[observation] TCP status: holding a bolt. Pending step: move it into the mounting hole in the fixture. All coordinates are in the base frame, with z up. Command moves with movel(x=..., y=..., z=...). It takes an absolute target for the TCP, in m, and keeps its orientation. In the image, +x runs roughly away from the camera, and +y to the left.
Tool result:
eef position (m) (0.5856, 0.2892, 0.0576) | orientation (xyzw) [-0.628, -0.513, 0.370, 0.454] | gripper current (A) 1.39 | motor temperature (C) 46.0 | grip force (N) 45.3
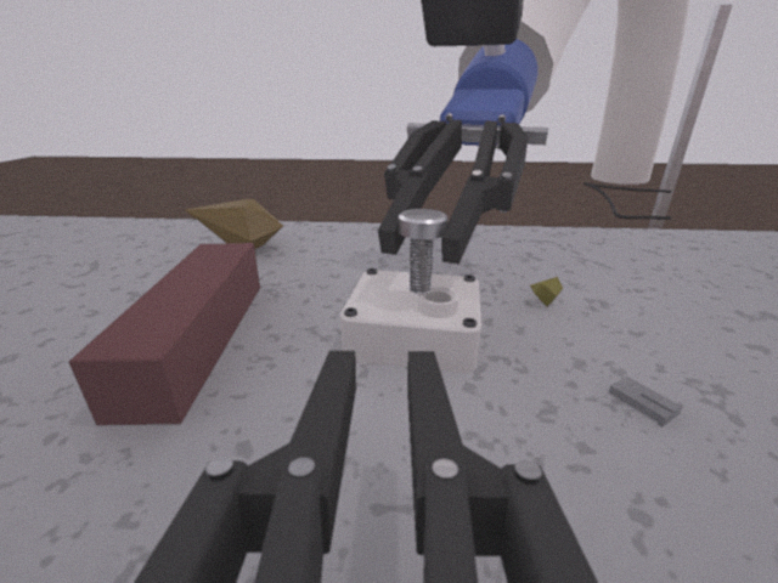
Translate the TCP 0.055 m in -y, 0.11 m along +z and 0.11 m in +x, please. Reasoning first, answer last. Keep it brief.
Now at (0.5856, 0.2892, 0.0576)
Move by (0.1100, -0.0550, 0.1100)
x: 0.5856 + 0.1100 = 0.6956
y: 0.2892 - 0.0550 = 0.2342
z: 0.0576 + 0.1100 = 0.1676
Answer: movel(x=0.6956, y=0.2342, z=0.1676)
